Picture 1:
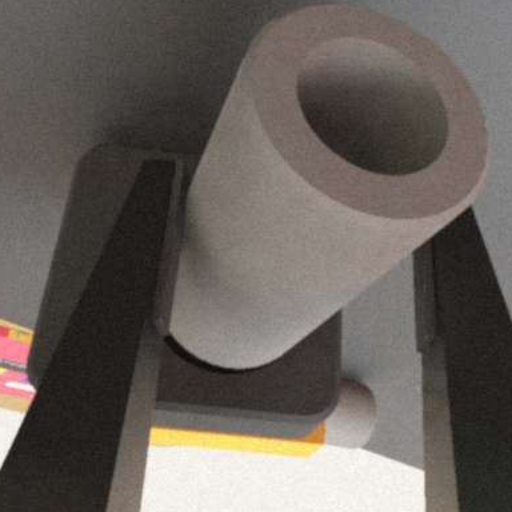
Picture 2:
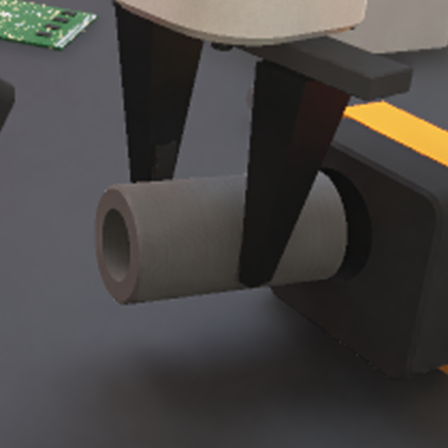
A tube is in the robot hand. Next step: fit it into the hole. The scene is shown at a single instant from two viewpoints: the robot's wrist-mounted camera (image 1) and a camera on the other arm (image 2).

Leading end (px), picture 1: [235, 287]
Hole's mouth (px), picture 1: [230, 293]
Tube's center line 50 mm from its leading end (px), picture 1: [340, 148]
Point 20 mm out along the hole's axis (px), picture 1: [237, 251]
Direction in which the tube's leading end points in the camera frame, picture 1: [-0.29, 0.45, 0.84]
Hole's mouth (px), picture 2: [330, 224]
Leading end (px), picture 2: [315, 223]
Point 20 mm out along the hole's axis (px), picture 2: [276, 236]
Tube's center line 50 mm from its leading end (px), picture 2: [149, 241]
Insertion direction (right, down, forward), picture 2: [0.81, -0.08, 0.58]
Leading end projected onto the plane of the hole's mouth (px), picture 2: [329, 220]
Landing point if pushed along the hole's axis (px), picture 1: [233, 297]

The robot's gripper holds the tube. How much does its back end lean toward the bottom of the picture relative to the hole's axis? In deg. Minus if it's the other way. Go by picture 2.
-6.0

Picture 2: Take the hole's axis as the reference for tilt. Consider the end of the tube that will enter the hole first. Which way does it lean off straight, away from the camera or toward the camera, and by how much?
Toward the camera, 9.5°

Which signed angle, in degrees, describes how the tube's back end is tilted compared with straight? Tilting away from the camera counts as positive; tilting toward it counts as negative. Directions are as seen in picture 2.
+9.5°

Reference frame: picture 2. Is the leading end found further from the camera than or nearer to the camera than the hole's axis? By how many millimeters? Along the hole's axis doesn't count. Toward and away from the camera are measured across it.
0.0 mm
